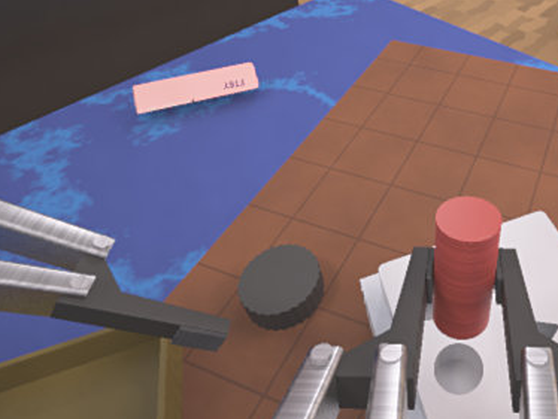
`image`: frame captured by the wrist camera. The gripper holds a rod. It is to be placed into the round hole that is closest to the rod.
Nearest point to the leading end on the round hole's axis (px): (460, 314)
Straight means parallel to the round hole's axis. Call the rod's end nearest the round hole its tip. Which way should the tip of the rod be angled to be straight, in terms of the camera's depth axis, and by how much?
Away from the camera, 10°
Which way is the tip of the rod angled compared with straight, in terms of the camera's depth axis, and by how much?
Toward the camera, 10°
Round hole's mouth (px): (458, 368)
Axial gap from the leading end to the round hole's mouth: 40 mm
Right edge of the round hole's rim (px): (483, 369)
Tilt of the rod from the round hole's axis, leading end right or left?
Left
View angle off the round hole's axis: 22°
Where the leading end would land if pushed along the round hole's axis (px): (458, 367)
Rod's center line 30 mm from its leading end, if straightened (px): (463, 259)
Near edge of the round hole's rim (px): (457, 394)
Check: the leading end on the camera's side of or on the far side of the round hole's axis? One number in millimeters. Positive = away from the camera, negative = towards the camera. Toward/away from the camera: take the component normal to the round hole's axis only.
0
